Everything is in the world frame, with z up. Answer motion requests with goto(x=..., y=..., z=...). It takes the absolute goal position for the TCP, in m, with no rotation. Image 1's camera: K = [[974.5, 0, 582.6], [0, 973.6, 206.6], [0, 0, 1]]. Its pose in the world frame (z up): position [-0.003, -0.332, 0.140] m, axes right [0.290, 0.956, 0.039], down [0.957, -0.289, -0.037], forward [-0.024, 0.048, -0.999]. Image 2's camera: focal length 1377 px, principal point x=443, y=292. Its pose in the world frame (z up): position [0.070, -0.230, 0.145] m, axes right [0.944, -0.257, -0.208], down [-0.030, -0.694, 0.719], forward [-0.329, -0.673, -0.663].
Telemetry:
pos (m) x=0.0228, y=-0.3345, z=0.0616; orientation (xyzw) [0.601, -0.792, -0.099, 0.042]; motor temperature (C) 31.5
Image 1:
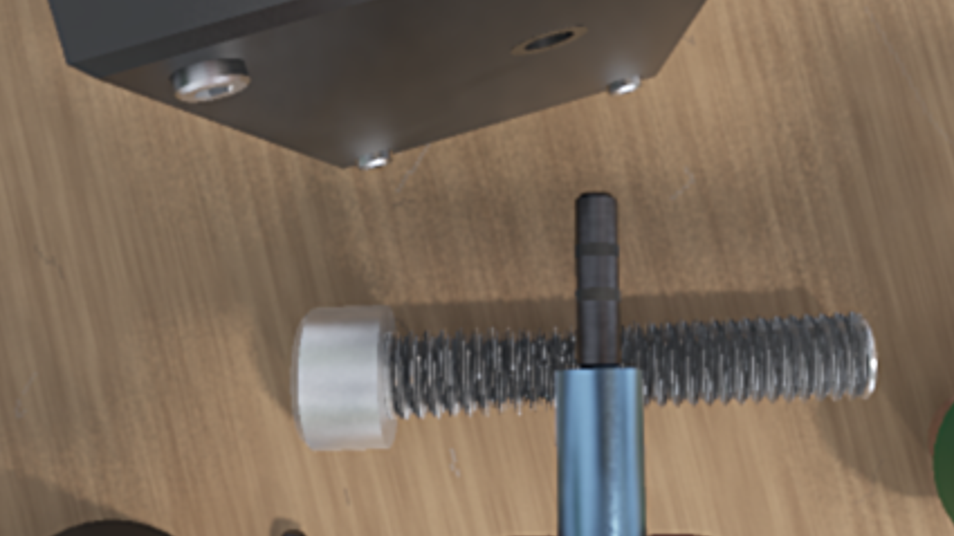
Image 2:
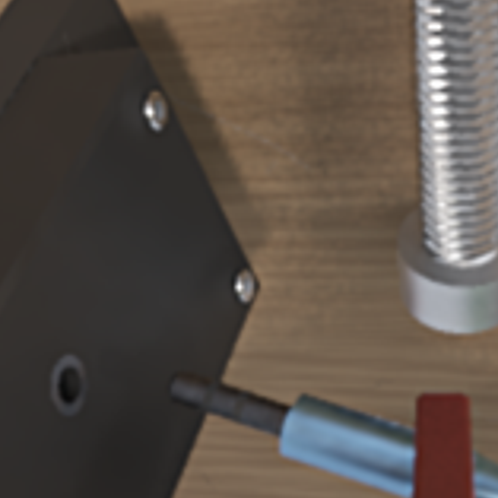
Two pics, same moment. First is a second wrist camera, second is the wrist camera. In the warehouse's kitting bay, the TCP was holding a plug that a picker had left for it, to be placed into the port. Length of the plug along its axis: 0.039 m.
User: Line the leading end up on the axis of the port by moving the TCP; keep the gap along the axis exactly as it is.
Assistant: goto(x=0.0228, y=-0.3345, z=0.0616)
